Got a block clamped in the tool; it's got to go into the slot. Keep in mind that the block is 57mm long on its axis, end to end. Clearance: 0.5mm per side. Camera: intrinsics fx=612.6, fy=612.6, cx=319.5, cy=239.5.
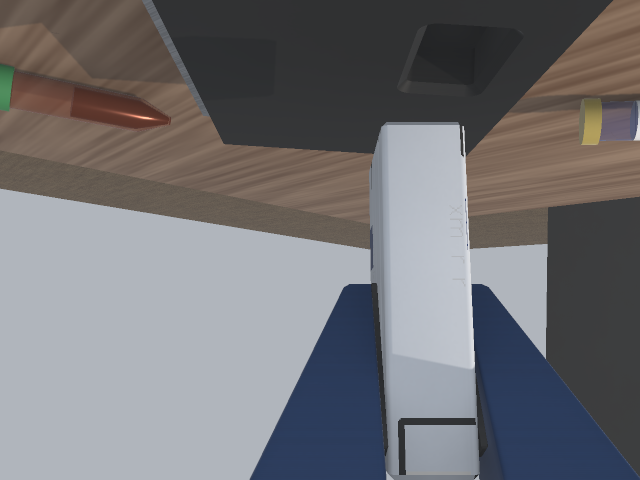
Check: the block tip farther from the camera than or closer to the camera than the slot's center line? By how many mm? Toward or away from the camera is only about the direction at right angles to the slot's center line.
5.1 mm closer
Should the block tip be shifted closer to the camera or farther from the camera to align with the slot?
Farther
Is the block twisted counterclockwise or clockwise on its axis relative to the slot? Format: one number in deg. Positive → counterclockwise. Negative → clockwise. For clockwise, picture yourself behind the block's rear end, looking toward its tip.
1
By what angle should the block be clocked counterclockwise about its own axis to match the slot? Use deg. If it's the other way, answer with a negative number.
-1
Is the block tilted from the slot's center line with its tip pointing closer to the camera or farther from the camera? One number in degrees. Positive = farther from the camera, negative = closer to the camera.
2
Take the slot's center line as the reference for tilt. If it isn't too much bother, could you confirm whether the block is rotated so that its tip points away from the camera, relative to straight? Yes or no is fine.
Yes
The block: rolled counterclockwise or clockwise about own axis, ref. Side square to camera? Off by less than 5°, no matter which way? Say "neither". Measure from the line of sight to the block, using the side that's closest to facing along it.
Clockwise
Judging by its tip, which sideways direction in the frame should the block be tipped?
Right
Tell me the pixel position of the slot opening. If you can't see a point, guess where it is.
(453, 65)
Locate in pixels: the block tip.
(411, 147)
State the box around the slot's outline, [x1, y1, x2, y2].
[405, 28, 514, 93]
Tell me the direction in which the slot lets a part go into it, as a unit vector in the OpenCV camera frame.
[0.06, -0.99, 0.13]
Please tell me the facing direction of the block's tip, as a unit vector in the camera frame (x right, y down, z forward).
[0.00, -0.98, 0.18]
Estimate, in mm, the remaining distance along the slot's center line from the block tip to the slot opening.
18.5 mm
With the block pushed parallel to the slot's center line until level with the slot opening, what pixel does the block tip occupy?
(415, 54)
